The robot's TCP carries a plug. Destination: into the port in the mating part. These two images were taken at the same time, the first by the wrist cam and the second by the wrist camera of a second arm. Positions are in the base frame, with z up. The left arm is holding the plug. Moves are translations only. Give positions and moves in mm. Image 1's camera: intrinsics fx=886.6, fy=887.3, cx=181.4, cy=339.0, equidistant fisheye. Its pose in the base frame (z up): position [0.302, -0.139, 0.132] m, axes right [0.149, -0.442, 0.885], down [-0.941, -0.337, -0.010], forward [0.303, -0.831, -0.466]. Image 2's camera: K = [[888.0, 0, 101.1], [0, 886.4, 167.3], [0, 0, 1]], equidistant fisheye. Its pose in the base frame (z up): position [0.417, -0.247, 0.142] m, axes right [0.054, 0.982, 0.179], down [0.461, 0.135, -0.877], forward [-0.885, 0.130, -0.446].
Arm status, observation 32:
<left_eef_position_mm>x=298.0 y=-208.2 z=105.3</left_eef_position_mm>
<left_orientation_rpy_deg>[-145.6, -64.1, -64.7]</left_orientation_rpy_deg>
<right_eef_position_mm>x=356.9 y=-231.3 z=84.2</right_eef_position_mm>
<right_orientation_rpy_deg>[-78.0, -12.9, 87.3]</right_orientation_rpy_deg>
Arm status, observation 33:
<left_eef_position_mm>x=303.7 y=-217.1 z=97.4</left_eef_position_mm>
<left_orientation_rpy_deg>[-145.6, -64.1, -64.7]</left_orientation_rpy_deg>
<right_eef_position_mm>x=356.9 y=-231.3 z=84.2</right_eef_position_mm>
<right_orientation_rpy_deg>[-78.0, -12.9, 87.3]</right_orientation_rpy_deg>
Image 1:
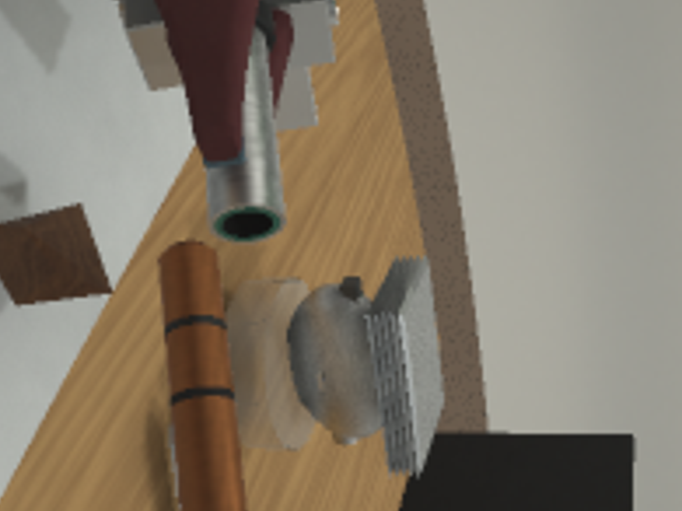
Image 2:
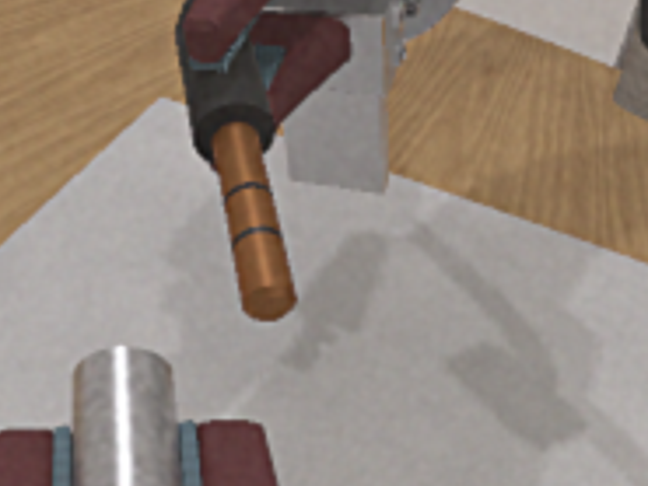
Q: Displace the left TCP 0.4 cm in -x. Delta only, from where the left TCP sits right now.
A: x=-4.0 y=0.0 z=0.0
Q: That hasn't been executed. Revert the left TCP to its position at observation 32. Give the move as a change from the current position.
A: x=-5.7 y=8.9 z=7.9
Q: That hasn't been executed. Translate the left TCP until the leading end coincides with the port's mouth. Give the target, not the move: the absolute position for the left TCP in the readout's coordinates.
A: x=315.6 y=-234.5 z=95.6
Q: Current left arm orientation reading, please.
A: [-145.6, -64.1, -64.7]
